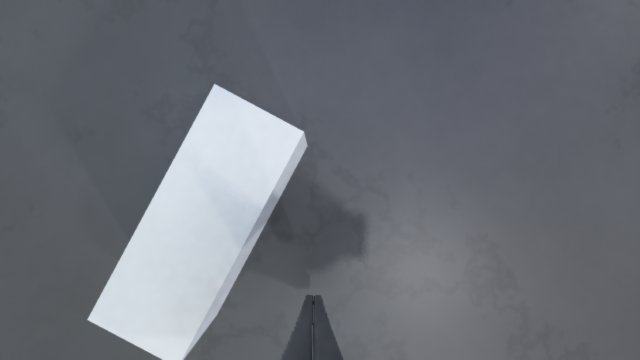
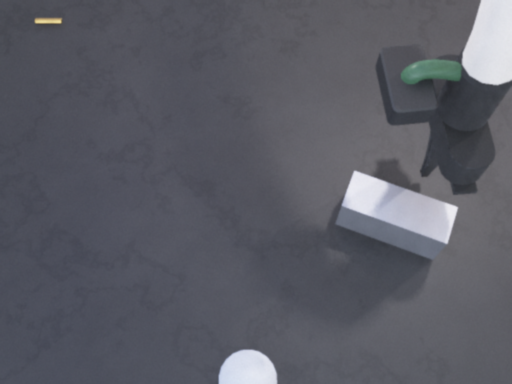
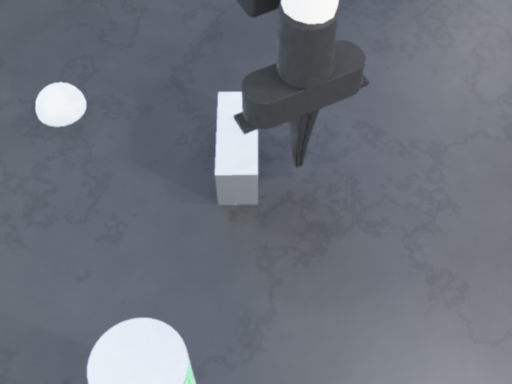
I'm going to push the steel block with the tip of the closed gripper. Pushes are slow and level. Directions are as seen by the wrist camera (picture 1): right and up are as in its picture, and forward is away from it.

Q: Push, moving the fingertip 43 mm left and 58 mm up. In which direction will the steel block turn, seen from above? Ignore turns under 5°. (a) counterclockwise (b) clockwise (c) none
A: a

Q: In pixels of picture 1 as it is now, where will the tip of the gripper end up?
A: (225, 183)

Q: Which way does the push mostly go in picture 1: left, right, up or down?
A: up

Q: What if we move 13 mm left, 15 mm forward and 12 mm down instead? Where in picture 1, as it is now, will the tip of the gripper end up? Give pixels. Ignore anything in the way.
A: (290, 314)

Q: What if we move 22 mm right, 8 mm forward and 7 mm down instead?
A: (356, 308)

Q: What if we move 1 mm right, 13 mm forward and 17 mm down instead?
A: (315, 325)
